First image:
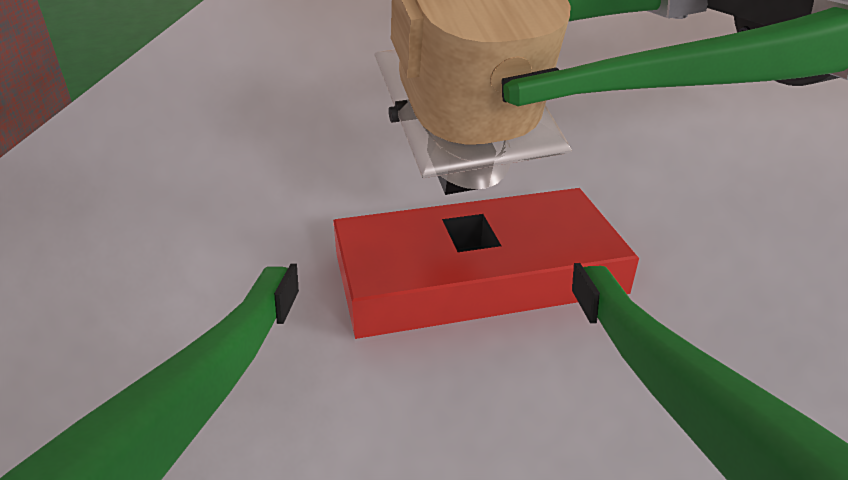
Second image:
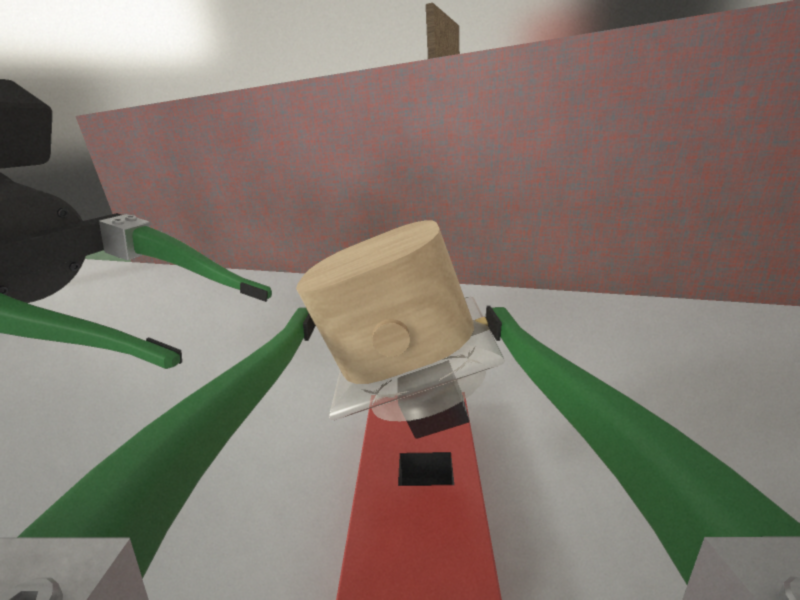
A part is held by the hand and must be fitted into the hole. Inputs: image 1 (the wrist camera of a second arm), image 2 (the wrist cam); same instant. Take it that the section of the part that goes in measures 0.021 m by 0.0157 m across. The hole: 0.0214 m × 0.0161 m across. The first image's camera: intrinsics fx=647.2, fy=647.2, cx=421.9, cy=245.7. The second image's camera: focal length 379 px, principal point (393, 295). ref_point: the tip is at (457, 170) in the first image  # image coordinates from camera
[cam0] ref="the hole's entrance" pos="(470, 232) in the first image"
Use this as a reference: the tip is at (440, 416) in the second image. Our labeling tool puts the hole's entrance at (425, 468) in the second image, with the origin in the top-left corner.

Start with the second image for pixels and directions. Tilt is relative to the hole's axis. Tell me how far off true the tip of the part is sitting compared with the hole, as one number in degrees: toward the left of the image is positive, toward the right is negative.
-17°

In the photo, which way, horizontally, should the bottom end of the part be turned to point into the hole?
Left

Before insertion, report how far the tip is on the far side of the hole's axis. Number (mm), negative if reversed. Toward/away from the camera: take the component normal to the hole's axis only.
4

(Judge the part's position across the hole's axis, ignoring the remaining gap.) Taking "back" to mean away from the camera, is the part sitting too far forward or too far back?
too far back

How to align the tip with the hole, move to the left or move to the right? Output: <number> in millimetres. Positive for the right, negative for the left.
-7

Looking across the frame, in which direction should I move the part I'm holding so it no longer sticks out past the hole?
To the left.

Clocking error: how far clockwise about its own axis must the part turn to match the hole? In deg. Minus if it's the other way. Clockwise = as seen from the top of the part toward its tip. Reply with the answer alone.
3

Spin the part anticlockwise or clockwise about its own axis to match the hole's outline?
clockwise

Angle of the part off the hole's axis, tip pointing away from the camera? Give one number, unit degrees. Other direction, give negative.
0

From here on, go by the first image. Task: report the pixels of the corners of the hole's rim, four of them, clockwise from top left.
(441, 219), (483, 213), (501, 246), (457, 252)

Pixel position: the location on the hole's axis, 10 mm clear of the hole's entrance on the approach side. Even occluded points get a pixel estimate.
(472, 208)

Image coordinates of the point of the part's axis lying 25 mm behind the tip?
(465, 115)

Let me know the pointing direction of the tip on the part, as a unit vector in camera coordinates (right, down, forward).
[-0.06, 0.60, 0.80]

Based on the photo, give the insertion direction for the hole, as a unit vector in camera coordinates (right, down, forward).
[0.00, 0.81, 0.59]

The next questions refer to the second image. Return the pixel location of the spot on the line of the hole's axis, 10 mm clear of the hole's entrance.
(424, 449)

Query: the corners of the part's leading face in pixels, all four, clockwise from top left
(415, 411), (462, 396), (469, 422), (417, 438)

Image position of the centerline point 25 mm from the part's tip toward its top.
(417, 365)

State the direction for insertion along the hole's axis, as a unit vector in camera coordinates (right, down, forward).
[0.08, 0.91, 0.40]

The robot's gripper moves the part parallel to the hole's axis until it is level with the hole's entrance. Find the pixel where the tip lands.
(442, 459)

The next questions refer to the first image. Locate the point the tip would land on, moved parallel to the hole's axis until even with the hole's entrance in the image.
(455, 223)
